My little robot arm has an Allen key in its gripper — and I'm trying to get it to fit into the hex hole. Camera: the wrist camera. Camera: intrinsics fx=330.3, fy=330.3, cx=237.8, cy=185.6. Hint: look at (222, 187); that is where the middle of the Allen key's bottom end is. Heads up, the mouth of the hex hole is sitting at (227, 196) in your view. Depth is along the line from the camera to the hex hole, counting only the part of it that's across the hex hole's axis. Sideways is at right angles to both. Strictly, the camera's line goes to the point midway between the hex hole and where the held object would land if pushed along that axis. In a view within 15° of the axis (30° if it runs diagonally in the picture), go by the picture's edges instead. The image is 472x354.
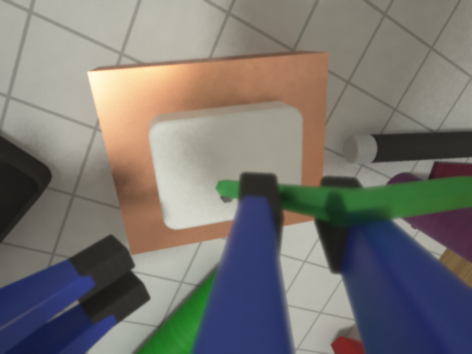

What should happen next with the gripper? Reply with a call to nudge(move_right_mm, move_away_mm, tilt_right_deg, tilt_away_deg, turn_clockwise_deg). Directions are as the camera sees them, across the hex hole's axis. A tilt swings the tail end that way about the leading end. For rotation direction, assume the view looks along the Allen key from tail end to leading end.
nudge(0.0, 10.3, -13, 16, -5)
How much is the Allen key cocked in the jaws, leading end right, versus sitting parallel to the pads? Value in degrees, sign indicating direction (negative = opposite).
-20
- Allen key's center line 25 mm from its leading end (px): (242, 190)
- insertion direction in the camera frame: [-0.24, -0.39, 0.89]
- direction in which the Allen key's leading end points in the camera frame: [-0.33, -0.04, 0.94]
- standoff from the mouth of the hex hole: 10 mm
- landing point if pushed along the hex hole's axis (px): (218, 178)
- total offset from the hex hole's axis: 10 mm
